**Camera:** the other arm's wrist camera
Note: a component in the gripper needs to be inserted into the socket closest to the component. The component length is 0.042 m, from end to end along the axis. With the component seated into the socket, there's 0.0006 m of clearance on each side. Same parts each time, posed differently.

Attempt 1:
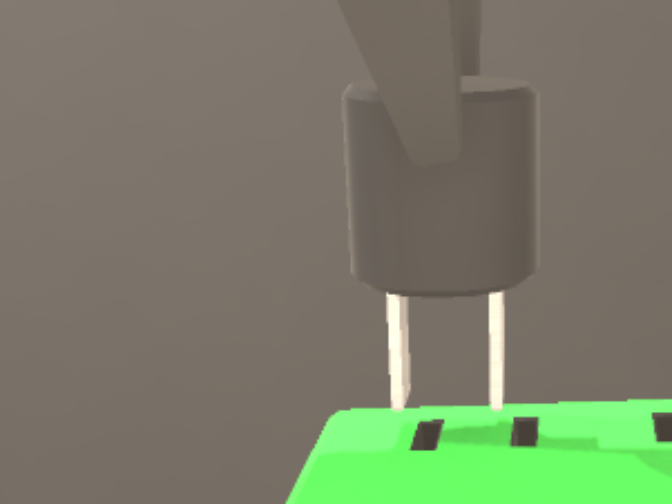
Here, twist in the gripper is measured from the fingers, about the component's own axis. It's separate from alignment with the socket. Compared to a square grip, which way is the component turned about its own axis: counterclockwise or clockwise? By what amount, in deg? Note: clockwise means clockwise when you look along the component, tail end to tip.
0 degrees
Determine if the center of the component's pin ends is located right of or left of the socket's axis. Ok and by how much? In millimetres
Left, 3 mm
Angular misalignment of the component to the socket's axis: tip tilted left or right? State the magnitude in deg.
Left, 3 degrees
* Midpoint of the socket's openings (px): (476, 433)
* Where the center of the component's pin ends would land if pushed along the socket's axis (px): (451, 425)
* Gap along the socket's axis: 3 mm

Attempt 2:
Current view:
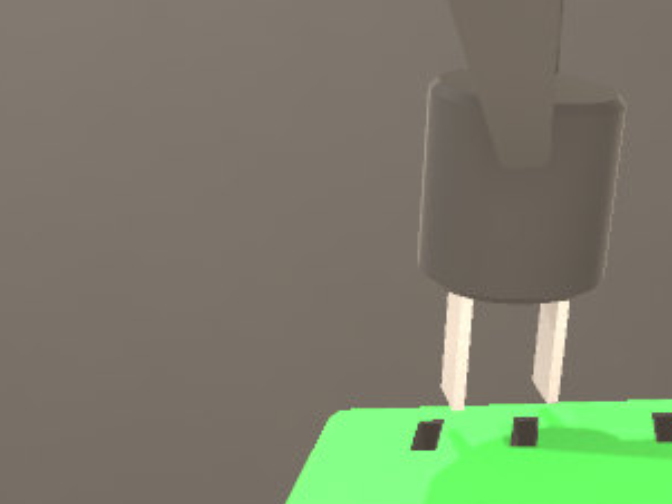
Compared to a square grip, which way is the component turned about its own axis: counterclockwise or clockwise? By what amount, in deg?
Counterclockwise, 21 degrees
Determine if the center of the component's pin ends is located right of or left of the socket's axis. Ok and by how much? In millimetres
Right, 3 mm
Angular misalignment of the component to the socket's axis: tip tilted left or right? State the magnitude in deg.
Left, 8 degrees
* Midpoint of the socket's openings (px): (476, 433)
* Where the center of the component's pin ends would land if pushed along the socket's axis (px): (500, 421)
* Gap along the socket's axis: 4 mm

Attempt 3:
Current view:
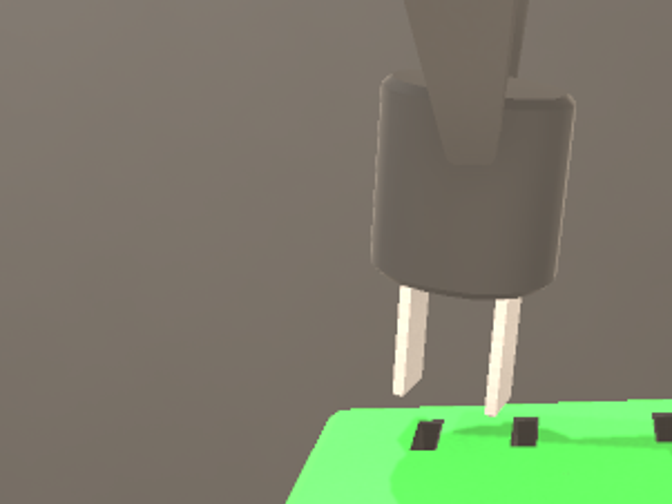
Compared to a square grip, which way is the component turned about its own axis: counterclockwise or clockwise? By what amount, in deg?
Clockwise, 14 degrees
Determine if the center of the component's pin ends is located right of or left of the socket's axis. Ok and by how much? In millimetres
Left, 3 mm
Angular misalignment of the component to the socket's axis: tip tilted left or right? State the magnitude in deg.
Left, 9 degrees
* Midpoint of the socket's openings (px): (476, 433)
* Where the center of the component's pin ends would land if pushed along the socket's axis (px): (453, 422)
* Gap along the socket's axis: 4 mm

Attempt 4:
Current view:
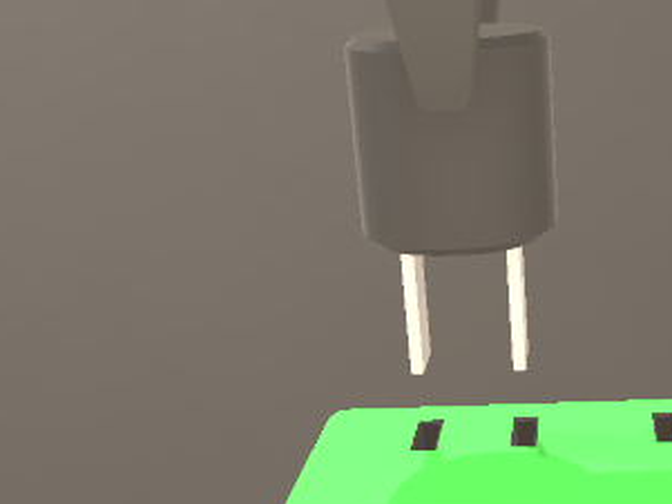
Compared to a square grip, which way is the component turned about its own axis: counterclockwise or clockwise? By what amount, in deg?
0 degrees
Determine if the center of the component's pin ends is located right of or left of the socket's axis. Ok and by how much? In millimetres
0 mm
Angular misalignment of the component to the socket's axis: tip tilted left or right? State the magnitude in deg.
0 degrees
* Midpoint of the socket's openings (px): (476, 433)
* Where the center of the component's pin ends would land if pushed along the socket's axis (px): (476, 433)
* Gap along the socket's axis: 10 mm

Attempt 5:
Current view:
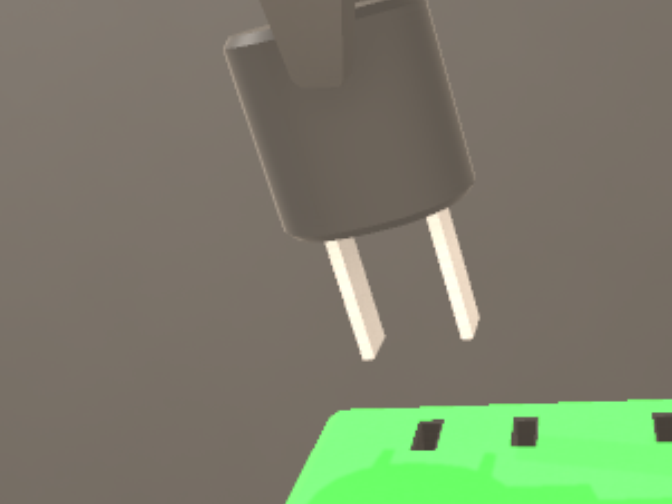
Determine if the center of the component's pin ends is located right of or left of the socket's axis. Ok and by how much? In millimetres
Left, 6 mm
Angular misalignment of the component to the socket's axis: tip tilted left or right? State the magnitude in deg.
Right, 11 degrees
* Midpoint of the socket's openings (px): (476, 433)
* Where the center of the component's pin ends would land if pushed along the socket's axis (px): (431, 434)
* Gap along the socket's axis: 13 mm

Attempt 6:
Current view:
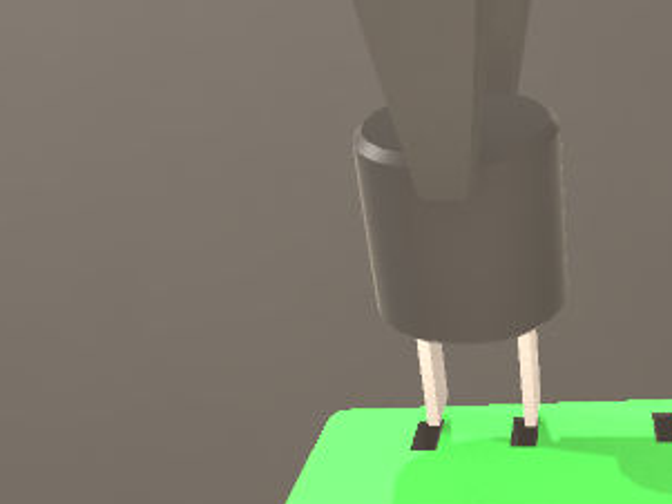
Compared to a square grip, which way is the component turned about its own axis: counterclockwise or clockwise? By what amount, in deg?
0 degrees
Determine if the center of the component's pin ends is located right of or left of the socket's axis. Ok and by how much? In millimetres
Right, 1 mm
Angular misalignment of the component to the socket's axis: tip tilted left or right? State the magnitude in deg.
Right, 2 degrees
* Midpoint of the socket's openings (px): (476, 433)
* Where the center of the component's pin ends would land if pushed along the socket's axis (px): (486, 419)
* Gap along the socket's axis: 1 mm

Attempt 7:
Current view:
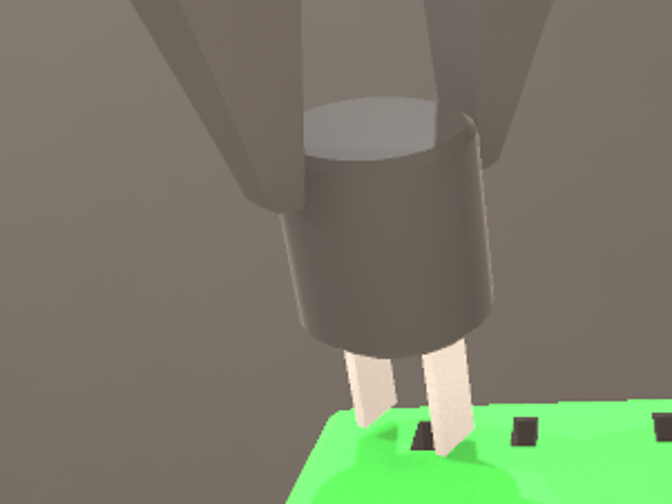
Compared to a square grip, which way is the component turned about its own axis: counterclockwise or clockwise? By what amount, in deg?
Counterclockwise, 16 degrees
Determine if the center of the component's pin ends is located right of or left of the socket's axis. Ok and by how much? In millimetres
Left, 8 mm
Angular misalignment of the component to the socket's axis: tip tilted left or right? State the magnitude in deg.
Right, 2 degrees
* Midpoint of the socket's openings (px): (476, 433)
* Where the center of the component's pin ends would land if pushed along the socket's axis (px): (416, 436)
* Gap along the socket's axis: 1 mm

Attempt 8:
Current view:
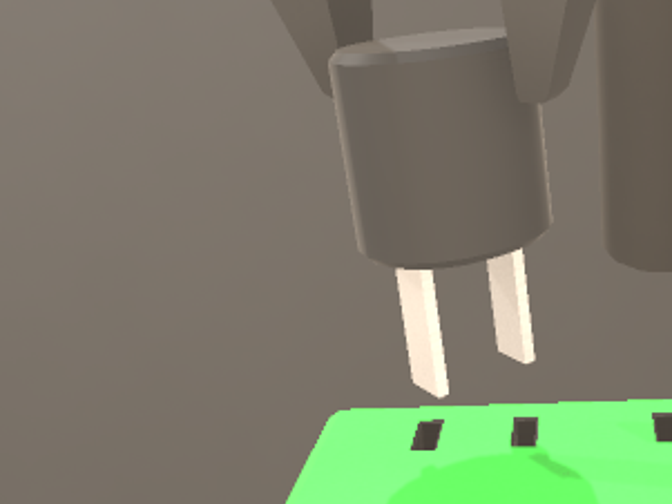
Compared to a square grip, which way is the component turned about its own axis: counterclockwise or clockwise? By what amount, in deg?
Clockwise, 28 degrees
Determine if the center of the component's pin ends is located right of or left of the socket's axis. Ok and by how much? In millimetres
0 mm
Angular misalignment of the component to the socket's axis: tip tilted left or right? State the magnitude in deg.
Right, 3 degrees
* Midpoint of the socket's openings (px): (476, 433)
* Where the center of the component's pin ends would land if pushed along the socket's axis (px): (479, 439)
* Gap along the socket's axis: 9 mm
